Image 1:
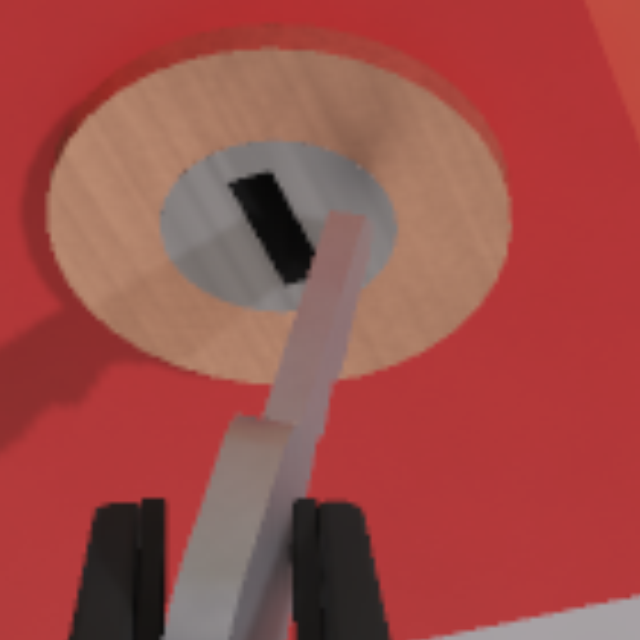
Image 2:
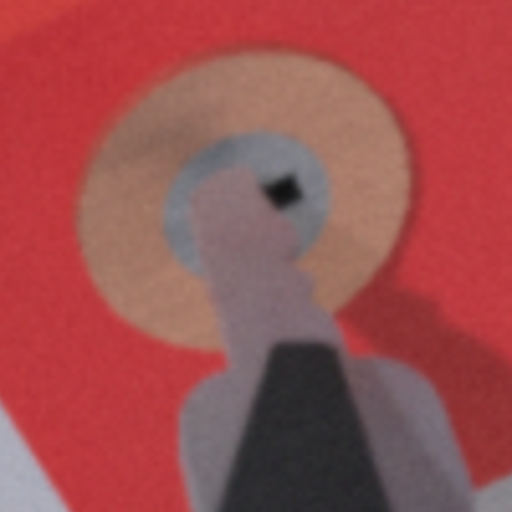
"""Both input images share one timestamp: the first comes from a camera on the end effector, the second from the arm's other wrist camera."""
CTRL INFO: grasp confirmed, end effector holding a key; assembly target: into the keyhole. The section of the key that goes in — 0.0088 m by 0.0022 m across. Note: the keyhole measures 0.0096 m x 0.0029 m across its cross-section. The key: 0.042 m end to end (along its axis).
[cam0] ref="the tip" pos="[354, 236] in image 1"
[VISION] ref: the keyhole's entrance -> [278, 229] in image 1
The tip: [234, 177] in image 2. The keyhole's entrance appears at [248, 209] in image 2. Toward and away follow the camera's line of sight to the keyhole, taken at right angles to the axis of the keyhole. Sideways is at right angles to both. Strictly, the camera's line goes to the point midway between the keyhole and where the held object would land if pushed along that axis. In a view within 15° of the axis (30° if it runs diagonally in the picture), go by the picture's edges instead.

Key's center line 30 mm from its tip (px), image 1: [240, 603]
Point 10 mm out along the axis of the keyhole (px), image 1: [272, 346]
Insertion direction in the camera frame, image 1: [0.04, -0.78, 0.63]
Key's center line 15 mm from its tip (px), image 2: [273, 305]
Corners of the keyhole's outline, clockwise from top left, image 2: [190, 220], [293, 171], [304, 198], [203, 246]
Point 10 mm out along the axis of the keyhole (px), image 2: [280, 272]
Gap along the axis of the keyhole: 2.4 mm
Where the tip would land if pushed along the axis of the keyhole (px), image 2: [227, 162]
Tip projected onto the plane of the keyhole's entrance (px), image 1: [354, 208]
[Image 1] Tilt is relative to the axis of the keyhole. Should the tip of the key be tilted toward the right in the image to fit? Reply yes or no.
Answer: no
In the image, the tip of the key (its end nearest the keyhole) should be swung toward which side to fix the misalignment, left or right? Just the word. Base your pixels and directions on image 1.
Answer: left
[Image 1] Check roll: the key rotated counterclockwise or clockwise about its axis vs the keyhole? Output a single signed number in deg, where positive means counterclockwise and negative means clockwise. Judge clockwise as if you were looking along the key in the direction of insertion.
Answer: -23
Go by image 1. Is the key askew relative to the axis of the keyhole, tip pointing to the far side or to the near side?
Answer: Far side
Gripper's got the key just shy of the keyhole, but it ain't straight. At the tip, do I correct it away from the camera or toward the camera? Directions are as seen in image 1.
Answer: Toward
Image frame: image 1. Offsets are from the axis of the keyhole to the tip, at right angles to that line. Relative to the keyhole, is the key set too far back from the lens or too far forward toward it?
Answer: Too far forward toward the lens, 1.9 mm.
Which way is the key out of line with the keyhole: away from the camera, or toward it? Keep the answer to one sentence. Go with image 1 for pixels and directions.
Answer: It is out of line toward the camera.
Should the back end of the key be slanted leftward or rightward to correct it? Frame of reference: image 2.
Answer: It should be slanted rightward.
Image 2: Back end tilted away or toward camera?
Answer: away
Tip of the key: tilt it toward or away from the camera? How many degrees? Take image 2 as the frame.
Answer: Away, 9°
